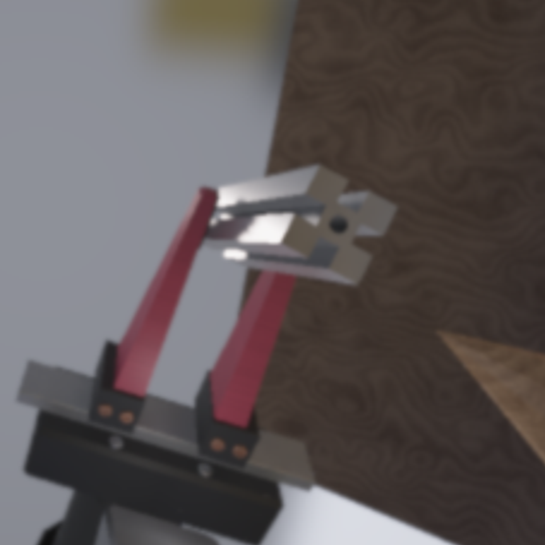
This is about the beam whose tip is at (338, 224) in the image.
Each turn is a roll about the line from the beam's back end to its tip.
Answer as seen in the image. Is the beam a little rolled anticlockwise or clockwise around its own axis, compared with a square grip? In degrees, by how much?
12° clockwise
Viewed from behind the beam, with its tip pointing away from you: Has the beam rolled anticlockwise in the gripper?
yes
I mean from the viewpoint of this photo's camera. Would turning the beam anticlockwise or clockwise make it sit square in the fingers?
anticlockwise
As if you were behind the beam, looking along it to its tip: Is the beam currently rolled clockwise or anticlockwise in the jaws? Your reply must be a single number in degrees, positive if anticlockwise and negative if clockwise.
+12
